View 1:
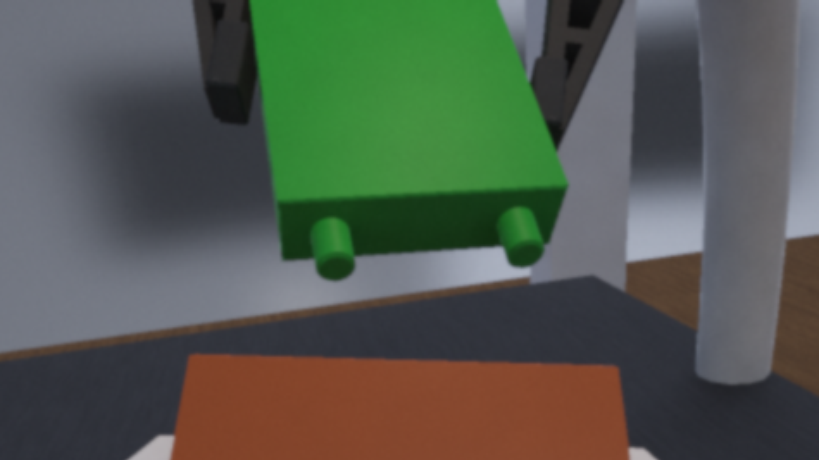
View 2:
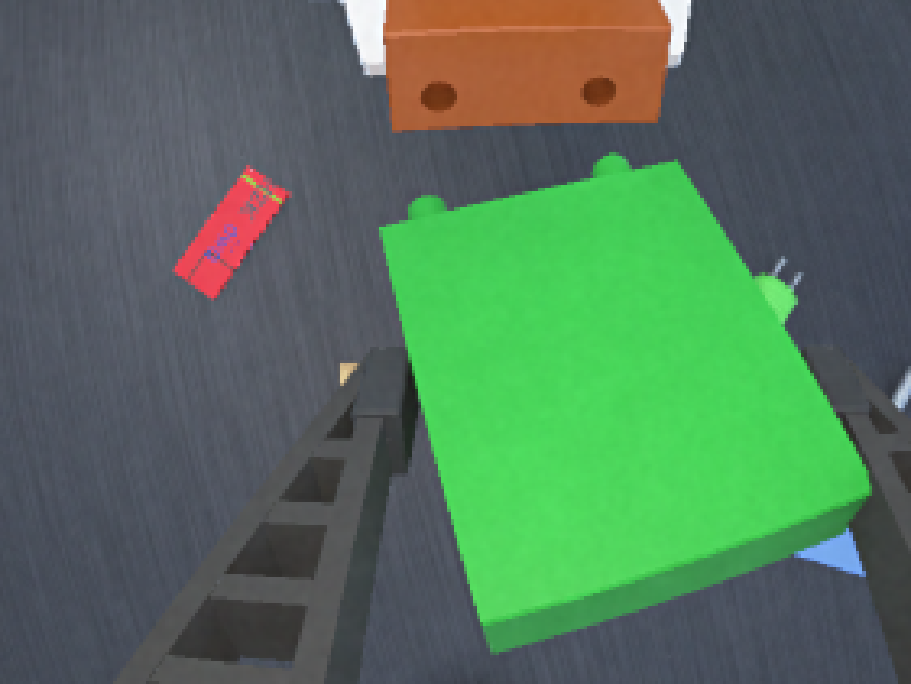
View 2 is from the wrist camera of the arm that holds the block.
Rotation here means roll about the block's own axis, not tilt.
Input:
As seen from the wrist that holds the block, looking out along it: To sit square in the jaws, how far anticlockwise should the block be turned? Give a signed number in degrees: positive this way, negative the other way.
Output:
-2
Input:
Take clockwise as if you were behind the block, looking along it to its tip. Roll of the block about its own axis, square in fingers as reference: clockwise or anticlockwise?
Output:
Anticlockwise
